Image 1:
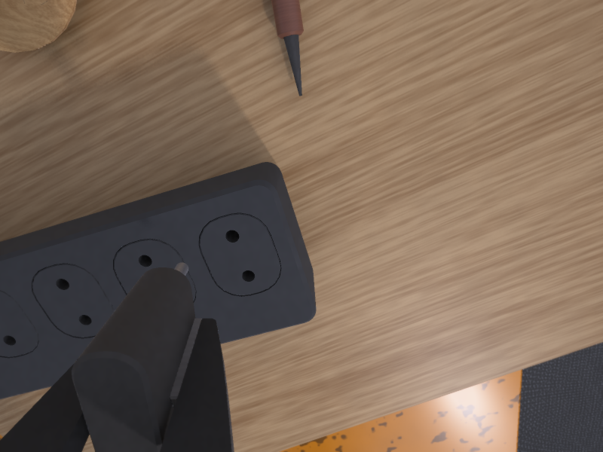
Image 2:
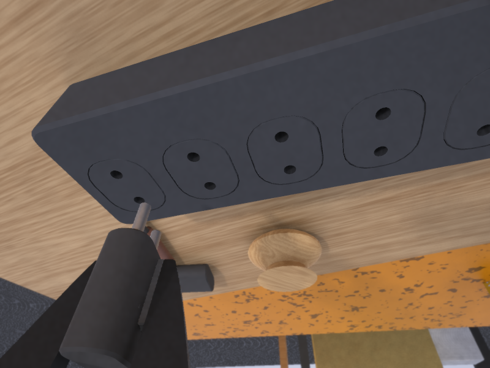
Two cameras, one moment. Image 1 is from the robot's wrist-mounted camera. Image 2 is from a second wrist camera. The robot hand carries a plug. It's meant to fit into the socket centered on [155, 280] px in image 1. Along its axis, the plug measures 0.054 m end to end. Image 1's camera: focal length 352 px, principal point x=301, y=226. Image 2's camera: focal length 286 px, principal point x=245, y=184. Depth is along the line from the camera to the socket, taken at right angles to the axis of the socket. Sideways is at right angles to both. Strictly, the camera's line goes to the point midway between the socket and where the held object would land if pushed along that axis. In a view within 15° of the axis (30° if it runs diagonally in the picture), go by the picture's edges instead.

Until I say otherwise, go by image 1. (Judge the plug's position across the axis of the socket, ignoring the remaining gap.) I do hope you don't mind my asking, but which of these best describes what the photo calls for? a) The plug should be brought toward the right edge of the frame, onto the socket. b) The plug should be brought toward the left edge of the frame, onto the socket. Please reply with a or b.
b
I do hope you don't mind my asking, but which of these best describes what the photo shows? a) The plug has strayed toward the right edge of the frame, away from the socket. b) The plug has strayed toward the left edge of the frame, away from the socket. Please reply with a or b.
a
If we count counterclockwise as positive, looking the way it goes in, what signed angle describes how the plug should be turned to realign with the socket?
17°
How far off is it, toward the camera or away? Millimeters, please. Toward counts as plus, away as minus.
+17.8 mm
